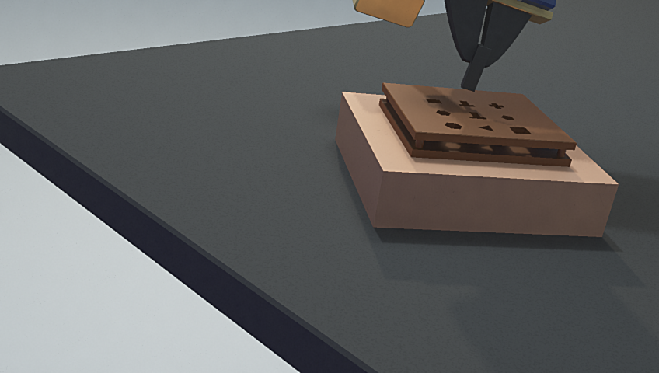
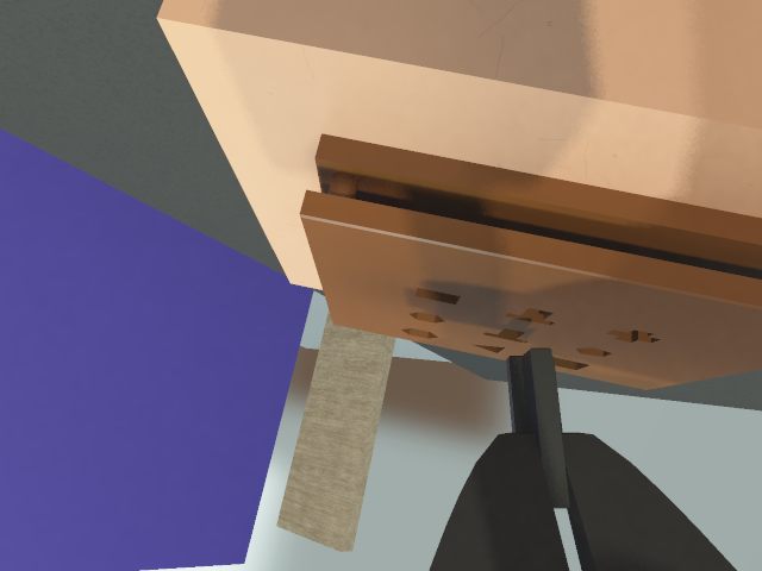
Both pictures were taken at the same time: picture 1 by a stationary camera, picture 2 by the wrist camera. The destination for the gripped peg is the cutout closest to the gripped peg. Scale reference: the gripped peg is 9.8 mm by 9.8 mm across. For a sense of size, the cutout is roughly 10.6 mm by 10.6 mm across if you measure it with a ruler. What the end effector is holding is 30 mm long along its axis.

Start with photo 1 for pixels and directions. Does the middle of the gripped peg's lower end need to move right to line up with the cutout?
Yes
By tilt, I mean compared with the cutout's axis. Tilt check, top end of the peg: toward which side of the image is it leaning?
Right
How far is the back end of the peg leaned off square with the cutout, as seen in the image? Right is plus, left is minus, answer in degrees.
10°
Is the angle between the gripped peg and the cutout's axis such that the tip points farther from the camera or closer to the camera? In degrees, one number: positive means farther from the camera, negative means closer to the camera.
-8
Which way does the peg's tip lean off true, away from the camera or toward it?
Toward
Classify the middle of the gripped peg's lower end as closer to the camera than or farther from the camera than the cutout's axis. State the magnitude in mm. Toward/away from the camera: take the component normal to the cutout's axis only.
Farther, 4 mm
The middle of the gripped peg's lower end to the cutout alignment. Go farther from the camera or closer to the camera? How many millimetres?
Closer, 4 mm
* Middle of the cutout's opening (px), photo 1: (465, 103)
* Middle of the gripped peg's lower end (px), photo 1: (465, 88)
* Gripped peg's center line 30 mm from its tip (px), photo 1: (482, 46)
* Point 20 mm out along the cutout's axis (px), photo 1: (471, 75)
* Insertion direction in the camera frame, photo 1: [-0.14, 0.90, 0.42]
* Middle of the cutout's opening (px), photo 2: (534, 316)
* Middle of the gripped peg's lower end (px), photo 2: (533, 353)
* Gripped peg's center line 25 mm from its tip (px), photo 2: (547, 477)
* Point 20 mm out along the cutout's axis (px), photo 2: (522, 404)
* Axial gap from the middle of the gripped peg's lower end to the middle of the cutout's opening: 9 mm
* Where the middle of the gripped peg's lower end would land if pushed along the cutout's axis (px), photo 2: (539, 311)
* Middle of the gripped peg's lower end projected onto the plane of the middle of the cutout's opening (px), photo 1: (462, 101)
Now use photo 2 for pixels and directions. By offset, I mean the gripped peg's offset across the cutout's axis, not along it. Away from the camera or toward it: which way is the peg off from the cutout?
toward
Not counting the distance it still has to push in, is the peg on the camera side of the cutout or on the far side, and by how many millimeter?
On the camera side, 5 mm.
